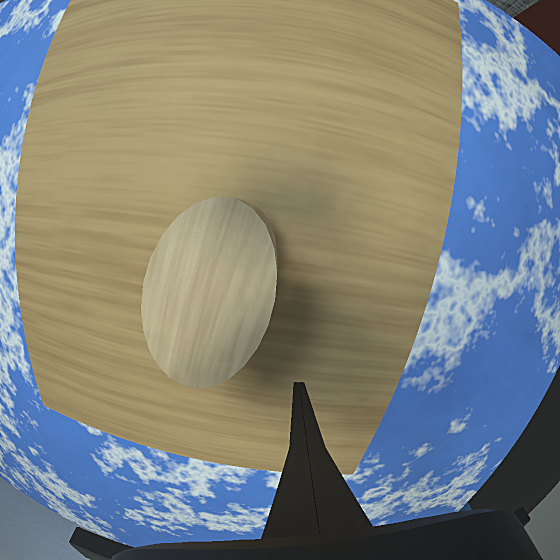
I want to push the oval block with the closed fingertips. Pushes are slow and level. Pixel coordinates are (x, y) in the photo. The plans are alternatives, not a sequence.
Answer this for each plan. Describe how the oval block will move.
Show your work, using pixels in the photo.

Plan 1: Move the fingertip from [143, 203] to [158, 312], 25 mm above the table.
Center of mass: [214, 289]
Looking along the push, its line passes 32 mm right of the center of mass.
Pushing on the right turns it counterclockwise.
Answer: It slides, and turns counterclockwise by about 5° (seen from above).

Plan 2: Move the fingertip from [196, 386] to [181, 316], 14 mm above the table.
Center of mass: [214, 289]
Looking along the push, its line passes 23 mm left of the center of mass.
Pushing on the left turns it clockwise.
Answer: It slides, and turns clockwise by about 15° (seen from above).

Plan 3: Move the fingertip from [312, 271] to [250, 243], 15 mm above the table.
Center of mass: [214, 289]
Looking along the push, its line passes 28 mm right of the center of mass.
Pushing on the right turns it counterclockwise.
Answer: It slides, and turns counterclockwise by about 20° (seen from above).

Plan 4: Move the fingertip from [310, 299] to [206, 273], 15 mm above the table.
Center of mass: [214, 289]
Looking along the push, its line passes 6 mm right of the center of mass.
Pushing on the right turns it counterclockwise.
Answer: It slides, and turns counterclockwise by about 20° (seen from above).

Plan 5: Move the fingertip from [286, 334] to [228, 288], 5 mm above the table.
Center of mass: [214, 289]
The line of the push goes through the center of mass.
That leaves almost no lever to turn it.
Answer: It slides along with almost no turn.

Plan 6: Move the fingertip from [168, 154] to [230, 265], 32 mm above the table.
Center of mass: [214, 289]
Looking along the push, its line passes 16 mm left of the center of mass.
Pushing on the left turns it clockwise.
Answer: It slides, and turns clockwise by about 20° (seen from above).
